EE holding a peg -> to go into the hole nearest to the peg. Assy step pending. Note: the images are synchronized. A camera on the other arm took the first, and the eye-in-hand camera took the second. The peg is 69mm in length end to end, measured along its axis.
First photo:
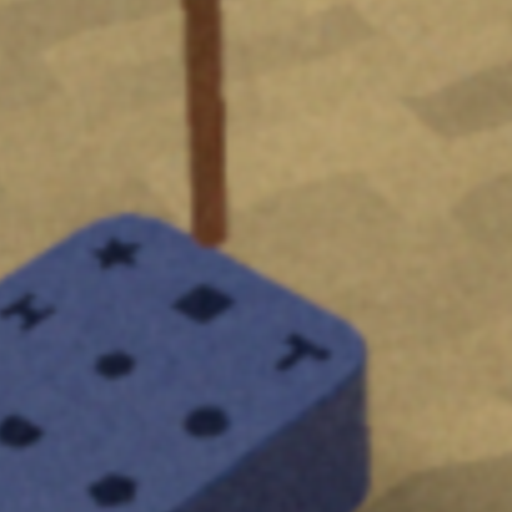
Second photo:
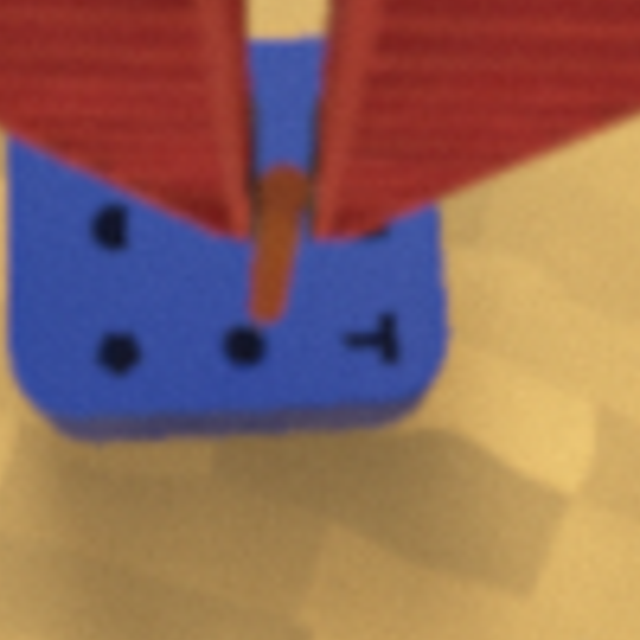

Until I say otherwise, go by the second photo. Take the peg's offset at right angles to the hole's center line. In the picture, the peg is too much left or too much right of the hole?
Too much right
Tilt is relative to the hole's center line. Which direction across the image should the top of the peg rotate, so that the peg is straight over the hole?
Left
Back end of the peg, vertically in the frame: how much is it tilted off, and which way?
2°, down
